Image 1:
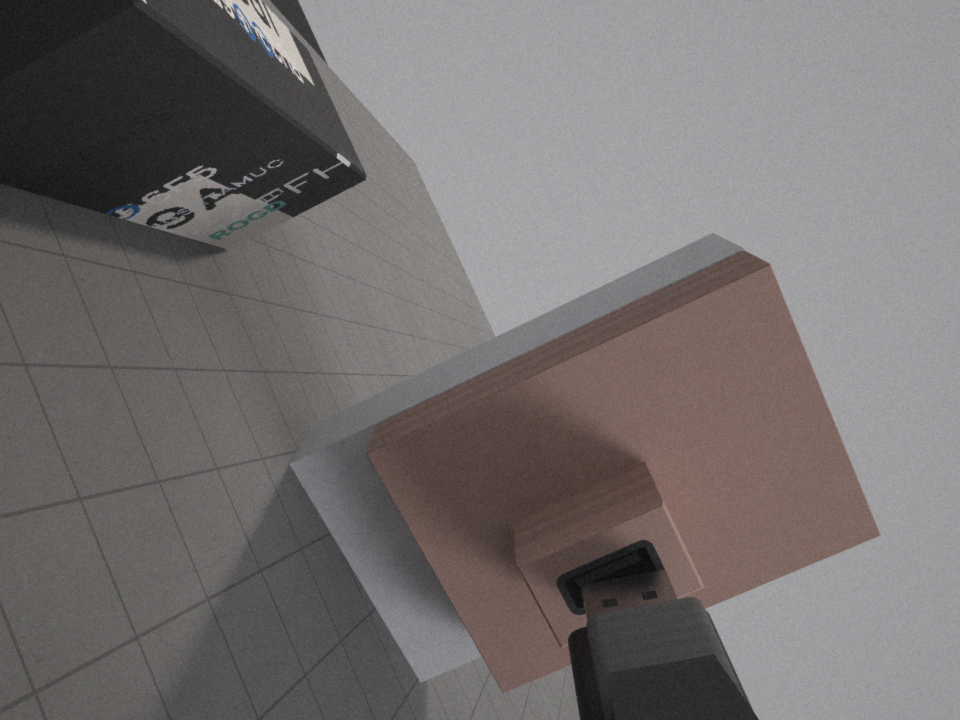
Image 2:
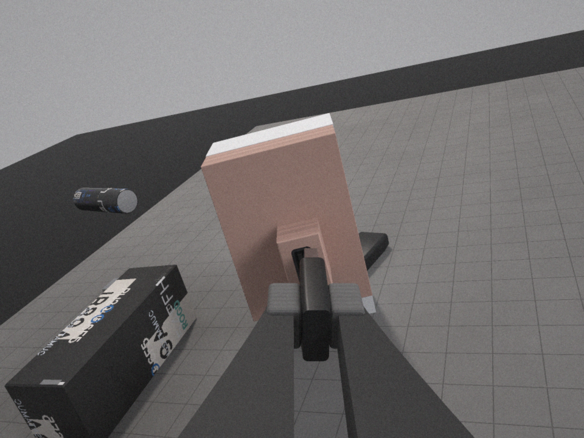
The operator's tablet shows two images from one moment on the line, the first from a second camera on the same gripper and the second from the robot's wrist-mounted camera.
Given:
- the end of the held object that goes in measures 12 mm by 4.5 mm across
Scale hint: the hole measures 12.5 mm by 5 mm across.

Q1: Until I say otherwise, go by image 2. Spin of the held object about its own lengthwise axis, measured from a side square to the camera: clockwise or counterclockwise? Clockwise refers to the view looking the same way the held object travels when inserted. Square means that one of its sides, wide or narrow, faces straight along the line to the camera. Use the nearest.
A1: clockwise
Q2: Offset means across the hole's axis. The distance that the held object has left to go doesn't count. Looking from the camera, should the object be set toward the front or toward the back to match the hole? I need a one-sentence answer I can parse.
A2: It should be set toward the back.
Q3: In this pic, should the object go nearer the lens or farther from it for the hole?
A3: Farther
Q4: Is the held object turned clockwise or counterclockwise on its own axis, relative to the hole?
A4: clockwise
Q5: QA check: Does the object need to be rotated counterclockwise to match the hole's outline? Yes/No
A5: Yes
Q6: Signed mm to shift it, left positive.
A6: 1.7 mm
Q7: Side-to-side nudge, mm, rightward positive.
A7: -1.7 mm
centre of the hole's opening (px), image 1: (610, 578)
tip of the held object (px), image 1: (625, 590)
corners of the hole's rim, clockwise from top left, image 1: (562, 581), (645, 545), (659, 574), (577, 609)
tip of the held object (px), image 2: (310, 263)
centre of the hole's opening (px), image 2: (305, 266)
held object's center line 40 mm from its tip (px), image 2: (315, 333)
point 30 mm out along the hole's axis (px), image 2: (308, 315)
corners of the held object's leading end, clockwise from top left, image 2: (303, 247), (317, 247), (316, 279), (303, 279)
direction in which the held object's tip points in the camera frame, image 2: [0.00, -0.39, 0.92]
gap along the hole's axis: 0.12 cm
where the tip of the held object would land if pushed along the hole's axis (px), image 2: (310, 262)
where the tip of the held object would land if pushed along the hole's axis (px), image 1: (624, 586)
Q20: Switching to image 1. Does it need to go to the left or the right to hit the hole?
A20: left
